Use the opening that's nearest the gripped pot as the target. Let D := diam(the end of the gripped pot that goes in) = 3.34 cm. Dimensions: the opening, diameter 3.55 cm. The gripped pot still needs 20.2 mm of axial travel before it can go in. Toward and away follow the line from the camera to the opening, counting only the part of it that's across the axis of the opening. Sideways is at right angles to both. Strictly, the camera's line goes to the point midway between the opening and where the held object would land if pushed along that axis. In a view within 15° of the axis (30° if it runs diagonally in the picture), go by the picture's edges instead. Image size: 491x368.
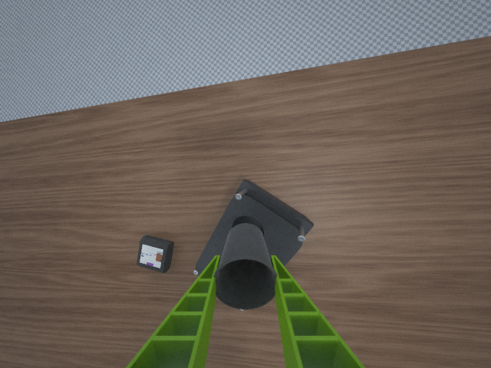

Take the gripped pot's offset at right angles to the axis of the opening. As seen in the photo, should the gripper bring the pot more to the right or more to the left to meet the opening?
It should bring it more to the left.
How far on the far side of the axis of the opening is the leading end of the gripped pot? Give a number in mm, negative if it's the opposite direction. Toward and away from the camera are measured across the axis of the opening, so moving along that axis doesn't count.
-6
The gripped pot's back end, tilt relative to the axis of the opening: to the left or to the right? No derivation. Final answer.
Right
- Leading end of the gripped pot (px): [245, 239]
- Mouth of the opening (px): [247, 231]
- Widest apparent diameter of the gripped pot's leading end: 36 px
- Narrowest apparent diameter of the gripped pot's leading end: 31 px
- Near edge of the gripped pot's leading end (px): [253, 224]
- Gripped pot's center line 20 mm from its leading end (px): [245, 254]
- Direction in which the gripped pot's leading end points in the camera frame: [0.00, -0.30, 0.95]
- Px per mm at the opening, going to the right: 1.0
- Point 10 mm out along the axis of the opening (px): [244, 236]
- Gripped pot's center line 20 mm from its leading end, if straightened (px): [237, 252]
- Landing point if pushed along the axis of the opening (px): [251, 228]
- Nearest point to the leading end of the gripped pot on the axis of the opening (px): [240, 242]
